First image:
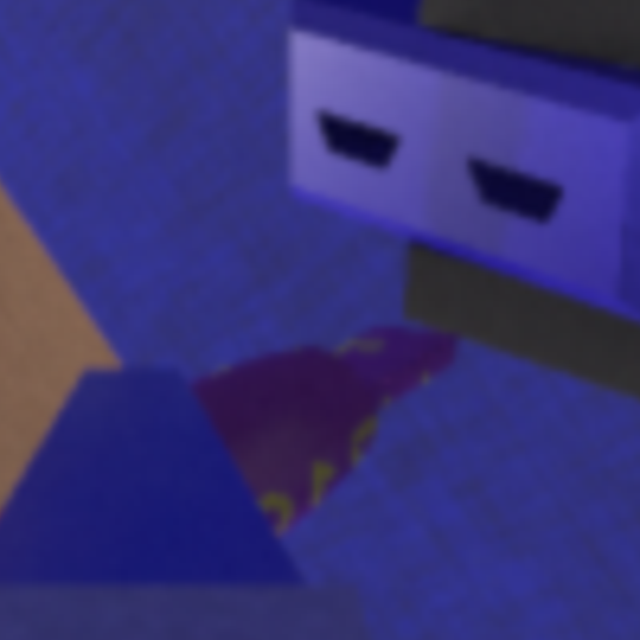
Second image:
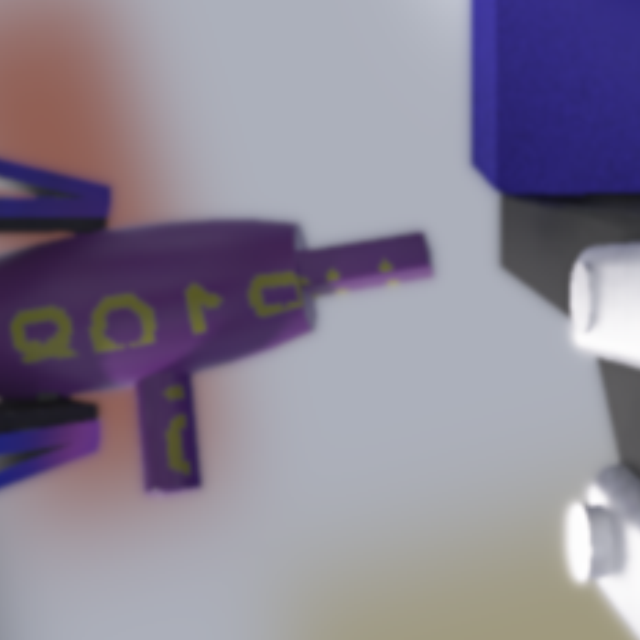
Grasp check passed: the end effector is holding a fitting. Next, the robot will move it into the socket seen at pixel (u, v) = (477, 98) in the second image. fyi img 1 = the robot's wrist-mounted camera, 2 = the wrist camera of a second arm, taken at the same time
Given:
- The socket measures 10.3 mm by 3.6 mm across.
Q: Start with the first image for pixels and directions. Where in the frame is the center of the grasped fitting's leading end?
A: [421, 345]

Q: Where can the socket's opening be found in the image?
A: [514, 192]

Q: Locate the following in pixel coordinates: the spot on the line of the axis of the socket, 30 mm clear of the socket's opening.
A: [225, 283]

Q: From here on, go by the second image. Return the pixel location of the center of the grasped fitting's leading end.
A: [431, 256]

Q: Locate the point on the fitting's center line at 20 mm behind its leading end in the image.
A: [203, 293]

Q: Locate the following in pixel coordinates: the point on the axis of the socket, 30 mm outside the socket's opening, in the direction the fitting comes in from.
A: [123, 101]

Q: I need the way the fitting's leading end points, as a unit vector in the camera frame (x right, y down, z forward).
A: [0.99, -0.16, 0.07]

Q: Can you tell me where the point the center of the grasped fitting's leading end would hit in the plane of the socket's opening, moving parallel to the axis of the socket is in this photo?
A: [481, 255]

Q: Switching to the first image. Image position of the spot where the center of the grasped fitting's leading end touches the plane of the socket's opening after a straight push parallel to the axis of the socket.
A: [459, 331]

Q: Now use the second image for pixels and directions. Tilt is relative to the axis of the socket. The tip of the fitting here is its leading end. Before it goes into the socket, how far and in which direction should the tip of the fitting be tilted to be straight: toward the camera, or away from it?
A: 3° toward the camera

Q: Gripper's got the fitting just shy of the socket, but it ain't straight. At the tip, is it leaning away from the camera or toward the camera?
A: Away

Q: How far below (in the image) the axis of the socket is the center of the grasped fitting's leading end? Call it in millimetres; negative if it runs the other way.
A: 13.5

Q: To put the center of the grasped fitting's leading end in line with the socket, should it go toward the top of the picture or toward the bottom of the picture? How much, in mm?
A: up, 13.5 mm

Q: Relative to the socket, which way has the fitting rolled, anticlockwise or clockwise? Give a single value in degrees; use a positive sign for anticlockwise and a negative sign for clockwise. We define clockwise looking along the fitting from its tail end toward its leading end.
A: 13

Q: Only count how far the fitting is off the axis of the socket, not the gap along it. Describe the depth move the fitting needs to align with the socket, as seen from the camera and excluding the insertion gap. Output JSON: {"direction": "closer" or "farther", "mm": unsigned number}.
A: {"direction": "closer", "mm": 5.2}

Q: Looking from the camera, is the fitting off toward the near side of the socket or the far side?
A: Far side

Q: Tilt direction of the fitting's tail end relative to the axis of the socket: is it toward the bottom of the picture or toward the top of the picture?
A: down

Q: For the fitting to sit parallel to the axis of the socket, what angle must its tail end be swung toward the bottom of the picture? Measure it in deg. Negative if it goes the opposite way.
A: -9

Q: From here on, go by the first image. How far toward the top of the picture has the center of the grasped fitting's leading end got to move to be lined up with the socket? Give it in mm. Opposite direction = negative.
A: 9.2

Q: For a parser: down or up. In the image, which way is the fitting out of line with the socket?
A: down
